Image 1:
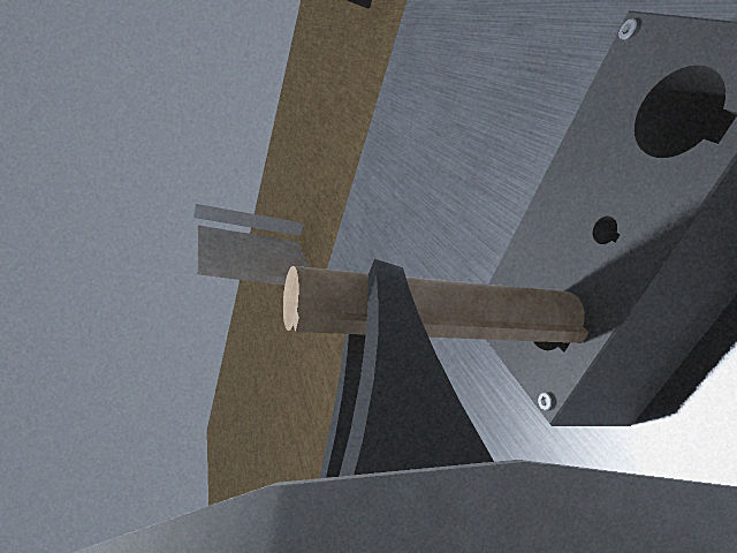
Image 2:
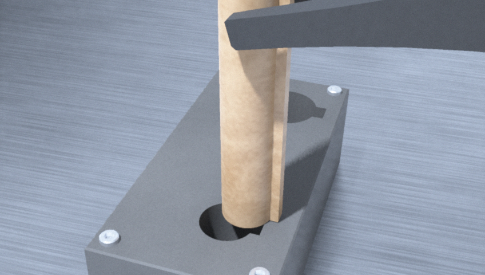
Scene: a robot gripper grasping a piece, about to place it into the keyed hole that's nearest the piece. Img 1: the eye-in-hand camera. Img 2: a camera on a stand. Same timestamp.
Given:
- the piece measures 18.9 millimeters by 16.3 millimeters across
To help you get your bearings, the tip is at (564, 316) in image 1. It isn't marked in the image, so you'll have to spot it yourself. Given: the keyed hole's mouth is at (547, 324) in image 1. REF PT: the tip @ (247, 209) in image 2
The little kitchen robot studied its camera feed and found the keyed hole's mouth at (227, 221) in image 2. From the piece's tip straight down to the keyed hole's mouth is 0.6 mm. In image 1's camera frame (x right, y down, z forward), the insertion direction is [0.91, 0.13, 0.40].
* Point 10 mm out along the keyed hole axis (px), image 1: (524, 321)
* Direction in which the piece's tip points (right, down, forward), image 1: [0.92, 0.08, 0.38]
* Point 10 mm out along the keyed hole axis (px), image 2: (227, 196)
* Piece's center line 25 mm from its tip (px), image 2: (248, 147)
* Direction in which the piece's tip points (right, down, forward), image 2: [0.00, 0.79, 0.61]
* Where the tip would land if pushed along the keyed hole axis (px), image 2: (247, 211)
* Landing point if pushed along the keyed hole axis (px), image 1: (565, 316)

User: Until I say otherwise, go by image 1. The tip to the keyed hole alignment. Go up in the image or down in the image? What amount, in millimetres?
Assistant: 3.3 mm down

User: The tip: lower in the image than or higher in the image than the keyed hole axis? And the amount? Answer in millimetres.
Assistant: 3.3 mm higher

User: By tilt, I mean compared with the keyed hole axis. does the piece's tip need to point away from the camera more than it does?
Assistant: yes

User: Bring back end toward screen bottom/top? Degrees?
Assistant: Toward screen top, 2.6°

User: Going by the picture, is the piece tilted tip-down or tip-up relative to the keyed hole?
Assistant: tip-up

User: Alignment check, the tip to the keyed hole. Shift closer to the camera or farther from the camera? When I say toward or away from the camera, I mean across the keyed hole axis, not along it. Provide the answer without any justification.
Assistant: Farther

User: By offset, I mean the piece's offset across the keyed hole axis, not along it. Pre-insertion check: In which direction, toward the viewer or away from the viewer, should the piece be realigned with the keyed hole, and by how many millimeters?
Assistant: Away from the viewer, 7.4 mm

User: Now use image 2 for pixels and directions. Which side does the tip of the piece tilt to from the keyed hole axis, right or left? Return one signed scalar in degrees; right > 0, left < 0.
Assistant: 0.9
